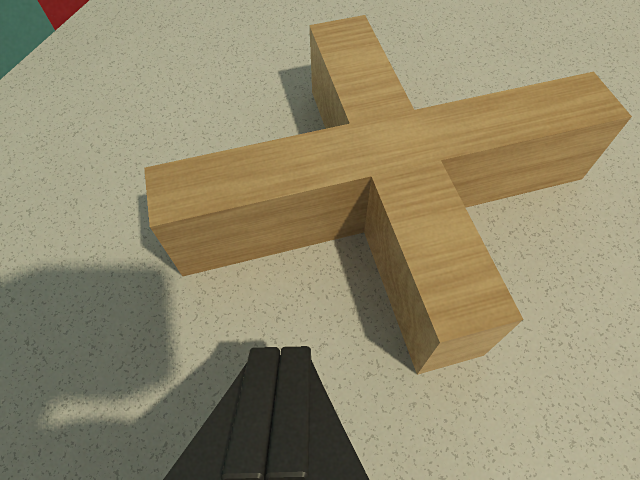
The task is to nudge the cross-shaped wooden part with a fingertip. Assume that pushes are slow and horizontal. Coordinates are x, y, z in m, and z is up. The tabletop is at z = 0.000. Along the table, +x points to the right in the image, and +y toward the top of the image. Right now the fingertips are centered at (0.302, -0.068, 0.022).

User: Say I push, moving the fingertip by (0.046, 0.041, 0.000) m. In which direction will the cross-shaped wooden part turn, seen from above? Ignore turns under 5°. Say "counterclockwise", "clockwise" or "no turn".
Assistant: counterclockwise

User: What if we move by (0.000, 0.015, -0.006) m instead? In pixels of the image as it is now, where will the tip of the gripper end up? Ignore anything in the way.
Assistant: (287, 329)

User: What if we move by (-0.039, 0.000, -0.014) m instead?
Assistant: (137, 394)

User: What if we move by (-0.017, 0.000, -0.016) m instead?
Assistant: (224, 396)

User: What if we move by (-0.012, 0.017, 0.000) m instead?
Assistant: (239, 311)
